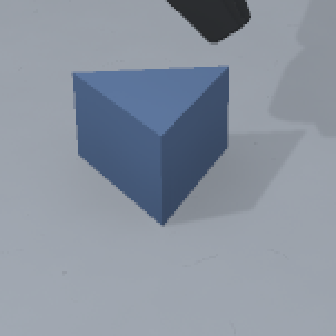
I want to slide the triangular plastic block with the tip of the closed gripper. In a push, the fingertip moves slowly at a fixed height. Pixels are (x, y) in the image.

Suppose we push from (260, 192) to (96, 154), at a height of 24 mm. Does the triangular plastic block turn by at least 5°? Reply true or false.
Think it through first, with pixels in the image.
In the image, it goes mostly left.
The center of mass is at (155, 132).
The push's line passes below the center of mass.
Pushing left, below the center of mass, turns it clockwise.
Answer: true
